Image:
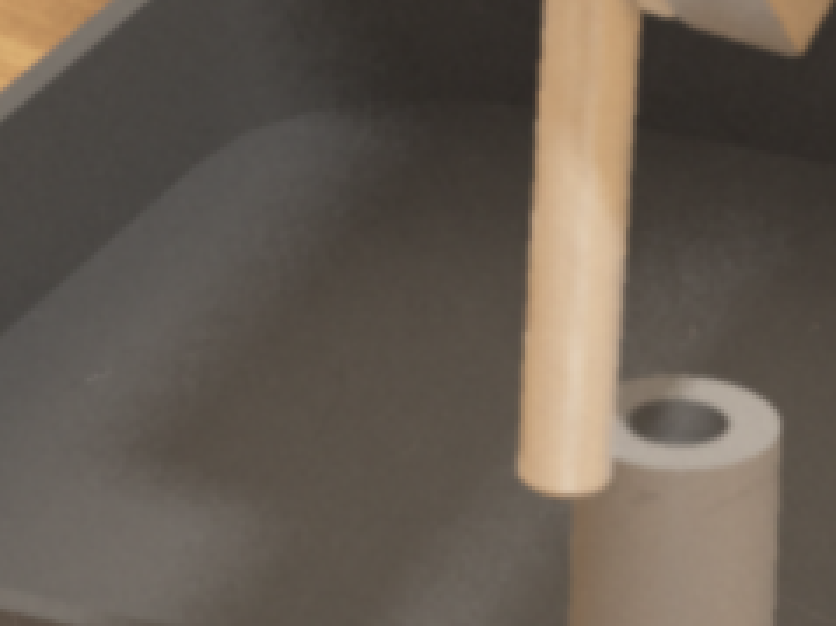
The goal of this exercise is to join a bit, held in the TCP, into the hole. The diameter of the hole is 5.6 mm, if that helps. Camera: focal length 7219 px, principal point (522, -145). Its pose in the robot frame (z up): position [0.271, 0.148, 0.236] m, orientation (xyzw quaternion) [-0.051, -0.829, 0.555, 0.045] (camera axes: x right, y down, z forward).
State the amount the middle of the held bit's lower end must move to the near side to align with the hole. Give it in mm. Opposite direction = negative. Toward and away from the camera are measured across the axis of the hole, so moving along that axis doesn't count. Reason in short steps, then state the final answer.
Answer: Bottom at (563, 482), hole at (677, 422)
Gap along the axis ≈ 0.3 mm
Pushed straight in, it lands at (563, 486)
Its miss has a component of 67.8 px to the near side
Scale that way ≈ 8.61 px/mm
Offset = 67.8 / 8.61 = 7.9 mm
=> -7.9

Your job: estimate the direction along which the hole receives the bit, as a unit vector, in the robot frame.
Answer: [0.00, 0.00, -1.00]

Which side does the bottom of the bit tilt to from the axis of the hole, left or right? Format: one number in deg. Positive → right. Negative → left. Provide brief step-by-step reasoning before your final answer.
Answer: Bottom at (563, 482)
20 mm back along its center line: (585, 128)
If it were straight, that would be at (572, 135)
The difference has a component of 12.9 px right
At about 19.43 px/mm, that's 12.9 / 19.43 = 0.7 mm
Its back end leans asin(0.7 / 20) = 2° that way, so its bottom points left
=> -2

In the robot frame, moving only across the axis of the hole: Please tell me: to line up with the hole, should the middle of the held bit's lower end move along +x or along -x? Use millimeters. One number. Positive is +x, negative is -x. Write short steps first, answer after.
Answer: Move right ≈ 5.9 mm, along [-0.99, 0.16, 0.00]
Move to the far side ≈ 7.9 mm, along [-0.16, -0.99, 0.00]
x: 5.9 × -0.99 + 7.9 × -0.16 = -7.1 mm
=> -7.1

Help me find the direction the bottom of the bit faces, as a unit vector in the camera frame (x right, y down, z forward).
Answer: [-0.05, 0.94, 0.33]
